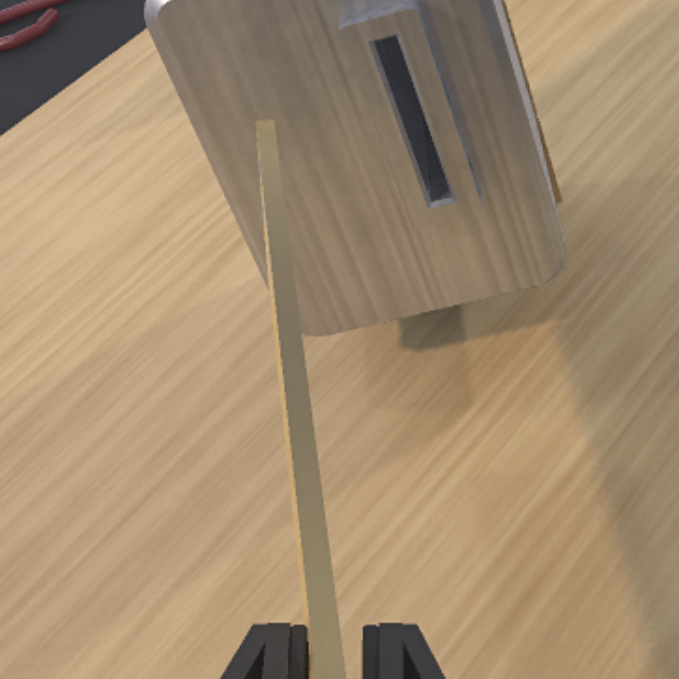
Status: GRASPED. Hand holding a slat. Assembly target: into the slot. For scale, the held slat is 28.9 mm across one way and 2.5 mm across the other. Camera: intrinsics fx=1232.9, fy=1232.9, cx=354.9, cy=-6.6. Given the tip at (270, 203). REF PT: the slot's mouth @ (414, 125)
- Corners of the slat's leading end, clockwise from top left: (255, 120), (273, 118), (285, 278), (268, 280)
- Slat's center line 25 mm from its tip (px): (286, 338)
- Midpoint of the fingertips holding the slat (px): (336, 645)
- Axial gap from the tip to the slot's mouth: 10.5 mm
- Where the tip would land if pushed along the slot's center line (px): (274, 157)

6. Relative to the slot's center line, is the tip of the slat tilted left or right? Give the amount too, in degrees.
Left, 7°

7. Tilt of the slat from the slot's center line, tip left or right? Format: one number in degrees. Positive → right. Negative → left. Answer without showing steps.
-7

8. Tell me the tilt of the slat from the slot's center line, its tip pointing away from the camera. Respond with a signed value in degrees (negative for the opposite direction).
-1

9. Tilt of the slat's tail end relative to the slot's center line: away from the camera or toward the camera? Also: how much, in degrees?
Away, 1°

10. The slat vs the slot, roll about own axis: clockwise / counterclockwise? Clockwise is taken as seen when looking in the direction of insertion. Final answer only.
Clockwise

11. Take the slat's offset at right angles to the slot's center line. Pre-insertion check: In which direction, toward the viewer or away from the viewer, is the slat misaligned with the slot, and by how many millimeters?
Away from the viewer, 5.5 mm

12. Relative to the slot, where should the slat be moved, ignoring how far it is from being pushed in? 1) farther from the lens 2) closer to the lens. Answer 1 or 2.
2
